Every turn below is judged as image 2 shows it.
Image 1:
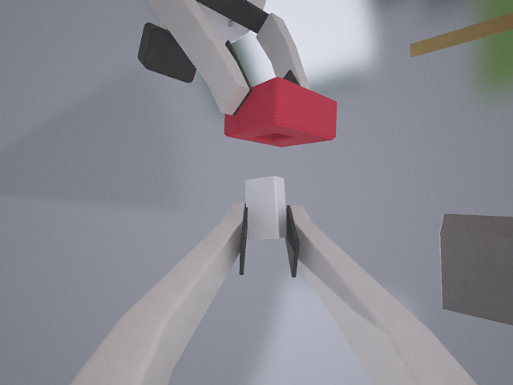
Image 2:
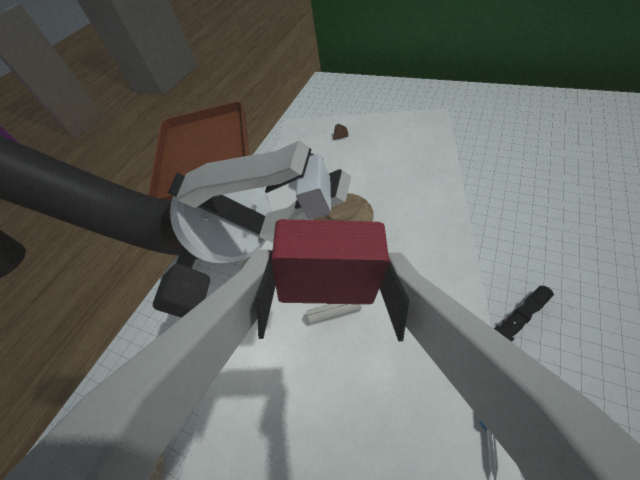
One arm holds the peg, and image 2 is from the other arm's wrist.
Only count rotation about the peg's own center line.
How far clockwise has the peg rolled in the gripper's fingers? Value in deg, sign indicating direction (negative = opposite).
+29
